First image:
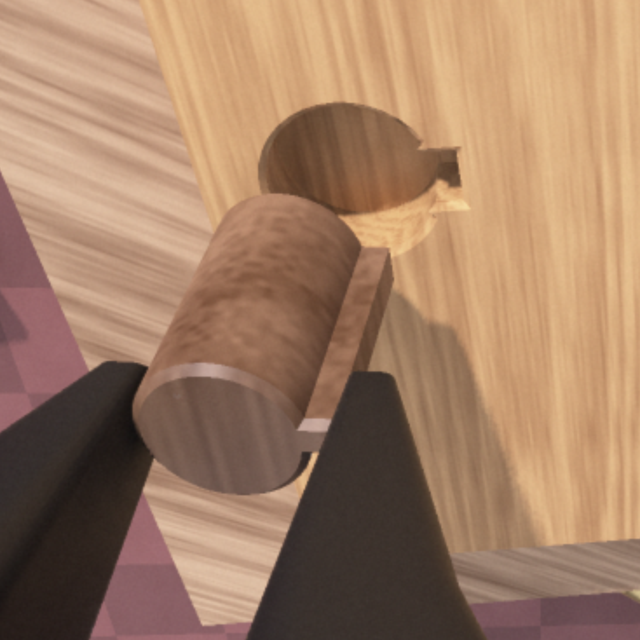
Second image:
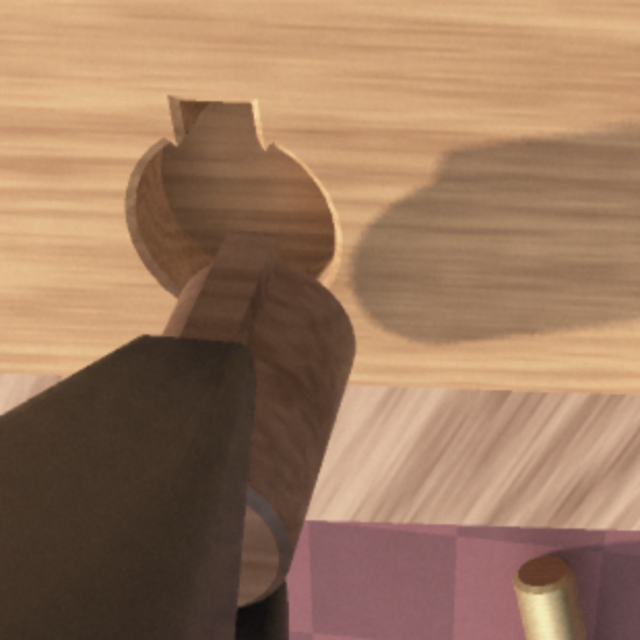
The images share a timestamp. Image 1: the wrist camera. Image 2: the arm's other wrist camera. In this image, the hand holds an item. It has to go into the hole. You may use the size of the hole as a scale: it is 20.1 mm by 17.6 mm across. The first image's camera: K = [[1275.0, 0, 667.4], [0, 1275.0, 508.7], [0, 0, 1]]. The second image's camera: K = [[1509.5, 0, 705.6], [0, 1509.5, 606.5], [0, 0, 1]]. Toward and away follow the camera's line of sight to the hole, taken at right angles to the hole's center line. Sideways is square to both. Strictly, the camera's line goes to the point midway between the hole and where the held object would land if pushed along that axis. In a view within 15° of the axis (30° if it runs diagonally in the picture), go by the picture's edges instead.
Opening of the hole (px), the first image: (352, 186)
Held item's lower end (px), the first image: (293, 255)
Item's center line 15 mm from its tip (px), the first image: (258, 345)
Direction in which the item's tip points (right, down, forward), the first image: [0.02, -0.71, 0.71]
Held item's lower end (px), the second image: (269, 328)
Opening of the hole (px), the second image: (234, 229)
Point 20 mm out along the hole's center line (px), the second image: (172, 338)
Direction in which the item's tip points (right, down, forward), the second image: [0.02, -0.71, 0.71]
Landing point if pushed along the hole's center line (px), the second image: (285, 293)
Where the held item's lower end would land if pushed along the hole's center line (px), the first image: (300, 220)
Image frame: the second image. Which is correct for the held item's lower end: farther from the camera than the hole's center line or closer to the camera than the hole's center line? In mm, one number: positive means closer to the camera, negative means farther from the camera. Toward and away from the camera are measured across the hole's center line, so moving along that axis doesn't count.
-3.4
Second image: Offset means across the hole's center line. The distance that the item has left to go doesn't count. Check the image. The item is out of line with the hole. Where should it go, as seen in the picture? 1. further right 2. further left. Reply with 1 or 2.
2
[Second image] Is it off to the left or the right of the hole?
right
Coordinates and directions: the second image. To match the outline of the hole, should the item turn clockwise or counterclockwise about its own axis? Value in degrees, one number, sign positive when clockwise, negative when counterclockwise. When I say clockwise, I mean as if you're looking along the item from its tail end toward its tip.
-3
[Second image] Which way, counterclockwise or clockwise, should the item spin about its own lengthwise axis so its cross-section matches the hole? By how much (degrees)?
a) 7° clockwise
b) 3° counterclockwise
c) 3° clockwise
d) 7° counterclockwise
b
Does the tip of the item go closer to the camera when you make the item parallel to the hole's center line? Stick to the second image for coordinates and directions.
No
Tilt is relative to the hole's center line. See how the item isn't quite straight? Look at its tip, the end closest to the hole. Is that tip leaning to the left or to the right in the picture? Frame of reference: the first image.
Right
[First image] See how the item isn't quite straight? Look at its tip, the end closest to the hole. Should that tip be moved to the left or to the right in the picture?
Left
